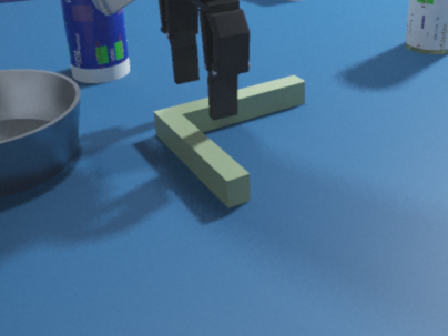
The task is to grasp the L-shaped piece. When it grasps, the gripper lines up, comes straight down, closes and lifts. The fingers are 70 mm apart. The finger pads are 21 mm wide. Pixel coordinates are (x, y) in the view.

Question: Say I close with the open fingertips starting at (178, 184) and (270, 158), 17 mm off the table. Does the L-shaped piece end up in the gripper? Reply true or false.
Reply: true
